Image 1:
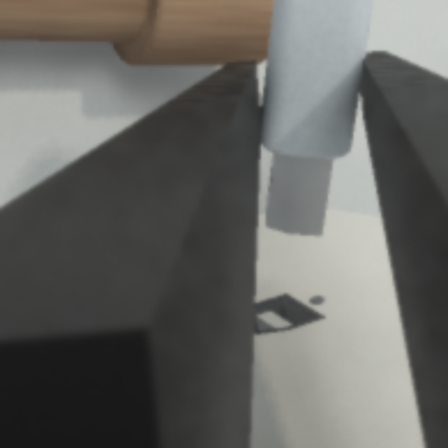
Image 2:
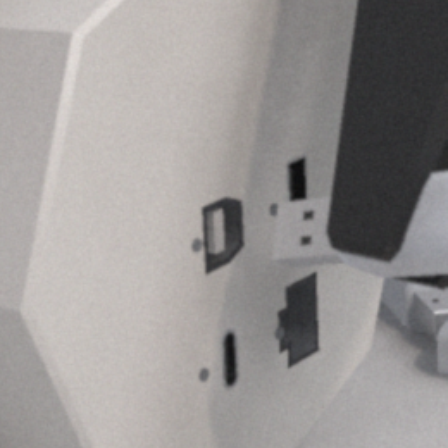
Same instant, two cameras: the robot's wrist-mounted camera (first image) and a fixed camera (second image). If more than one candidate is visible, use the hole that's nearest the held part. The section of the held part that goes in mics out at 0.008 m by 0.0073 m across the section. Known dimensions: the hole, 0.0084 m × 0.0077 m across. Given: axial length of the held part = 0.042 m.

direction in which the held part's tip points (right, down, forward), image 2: [-0.58, 0.10, 0.81]
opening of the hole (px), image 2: (223, 232)
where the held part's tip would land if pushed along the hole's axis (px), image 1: (299, 314)
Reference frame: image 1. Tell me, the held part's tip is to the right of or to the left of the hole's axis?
right
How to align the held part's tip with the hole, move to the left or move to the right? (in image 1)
left
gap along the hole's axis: 13.4 mm
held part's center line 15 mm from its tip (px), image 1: (307, 116)
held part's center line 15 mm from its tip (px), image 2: (382, 229)
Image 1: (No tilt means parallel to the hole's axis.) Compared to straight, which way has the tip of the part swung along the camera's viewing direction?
Away from the camera
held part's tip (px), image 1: (293, 219)
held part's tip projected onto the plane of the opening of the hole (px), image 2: (212, 223)
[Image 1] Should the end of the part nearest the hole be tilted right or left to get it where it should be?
right
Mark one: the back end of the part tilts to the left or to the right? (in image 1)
right
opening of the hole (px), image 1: (274, 315)
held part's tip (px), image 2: (291, 237)
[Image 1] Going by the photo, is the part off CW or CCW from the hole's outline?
It's off 31° CW.
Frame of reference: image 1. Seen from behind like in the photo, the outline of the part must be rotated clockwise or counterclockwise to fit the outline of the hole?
counterclockwise
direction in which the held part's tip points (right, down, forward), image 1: [-0.15, 0.91, 0.38]
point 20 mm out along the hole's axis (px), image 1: (264, 171)
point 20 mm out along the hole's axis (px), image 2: (344, 254)
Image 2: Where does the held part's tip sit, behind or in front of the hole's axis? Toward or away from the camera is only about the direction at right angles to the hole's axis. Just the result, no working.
in front
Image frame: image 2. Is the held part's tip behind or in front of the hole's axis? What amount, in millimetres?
3.2 mm in front
